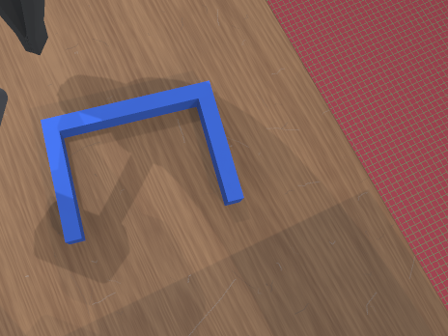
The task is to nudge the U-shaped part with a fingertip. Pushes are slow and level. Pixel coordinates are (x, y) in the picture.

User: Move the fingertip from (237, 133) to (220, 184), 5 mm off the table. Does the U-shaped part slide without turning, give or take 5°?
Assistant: No.
